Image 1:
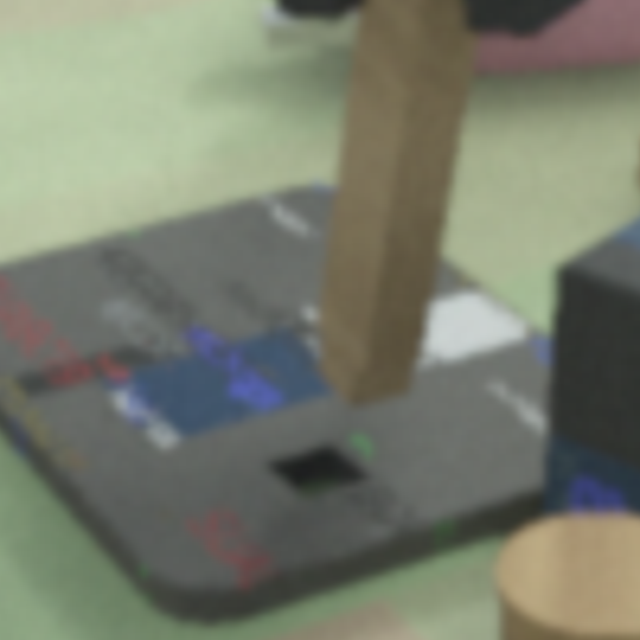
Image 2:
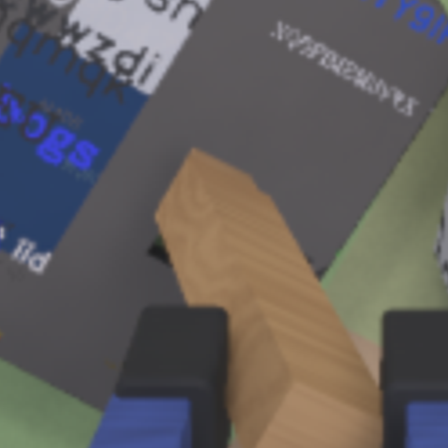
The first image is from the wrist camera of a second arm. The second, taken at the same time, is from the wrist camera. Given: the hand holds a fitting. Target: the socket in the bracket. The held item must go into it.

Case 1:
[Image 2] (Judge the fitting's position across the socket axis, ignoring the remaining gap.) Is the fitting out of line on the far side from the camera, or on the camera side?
On the camera side, 8.6 mm.

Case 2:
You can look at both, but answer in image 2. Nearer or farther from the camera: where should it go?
farther

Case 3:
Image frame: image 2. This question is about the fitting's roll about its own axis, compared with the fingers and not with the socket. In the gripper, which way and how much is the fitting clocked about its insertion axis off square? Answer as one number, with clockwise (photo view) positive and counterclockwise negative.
31°

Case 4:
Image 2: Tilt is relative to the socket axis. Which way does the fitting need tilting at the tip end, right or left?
Right

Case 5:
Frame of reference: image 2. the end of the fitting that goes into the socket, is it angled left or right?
left

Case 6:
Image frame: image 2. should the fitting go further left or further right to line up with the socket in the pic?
further left

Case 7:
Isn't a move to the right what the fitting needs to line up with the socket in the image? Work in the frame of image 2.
No

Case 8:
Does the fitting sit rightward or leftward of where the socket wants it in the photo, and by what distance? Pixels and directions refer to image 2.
Rightward, 1.0 mm
